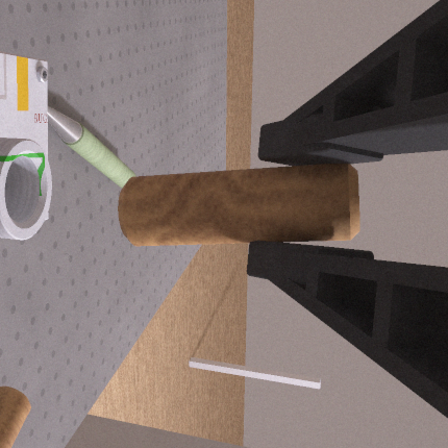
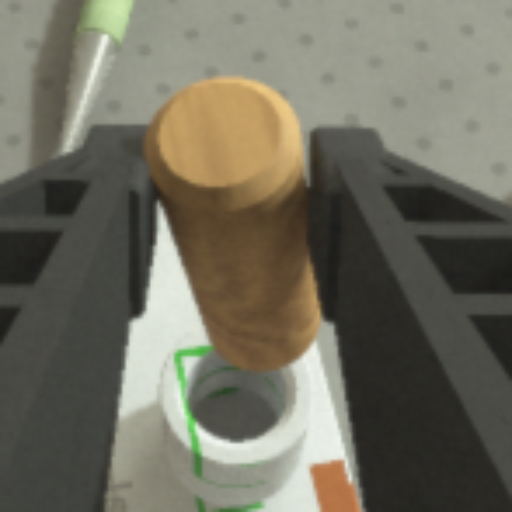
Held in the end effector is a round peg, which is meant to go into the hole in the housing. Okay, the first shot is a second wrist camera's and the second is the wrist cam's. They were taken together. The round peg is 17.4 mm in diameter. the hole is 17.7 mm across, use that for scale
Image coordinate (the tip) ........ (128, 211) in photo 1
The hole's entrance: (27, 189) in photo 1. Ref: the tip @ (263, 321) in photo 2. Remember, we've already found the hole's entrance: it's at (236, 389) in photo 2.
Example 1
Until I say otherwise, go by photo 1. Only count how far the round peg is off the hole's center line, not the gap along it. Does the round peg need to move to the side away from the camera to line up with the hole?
No
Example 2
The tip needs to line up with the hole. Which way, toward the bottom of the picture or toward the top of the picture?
up
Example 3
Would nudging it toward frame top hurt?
No
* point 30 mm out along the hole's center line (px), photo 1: (132, 198)
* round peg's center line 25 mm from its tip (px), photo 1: (226, 207)
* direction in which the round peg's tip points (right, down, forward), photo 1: [-0.95, 0.04, 0.30]
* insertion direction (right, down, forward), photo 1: [-0.95, -0.09, 0.30]
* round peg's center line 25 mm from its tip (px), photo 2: (246, 250)
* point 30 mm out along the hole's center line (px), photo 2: (240, 323)
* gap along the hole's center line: 28.7 mm
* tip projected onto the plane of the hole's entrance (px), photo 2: (256, 384)
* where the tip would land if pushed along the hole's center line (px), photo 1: (28, 202)
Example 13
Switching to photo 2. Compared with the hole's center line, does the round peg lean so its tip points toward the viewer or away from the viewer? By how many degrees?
1° away
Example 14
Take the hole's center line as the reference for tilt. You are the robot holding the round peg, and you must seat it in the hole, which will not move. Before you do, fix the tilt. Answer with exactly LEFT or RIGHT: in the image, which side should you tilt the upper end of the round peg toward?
RIGHT
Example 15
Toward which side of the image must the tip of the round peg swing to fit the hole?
Left
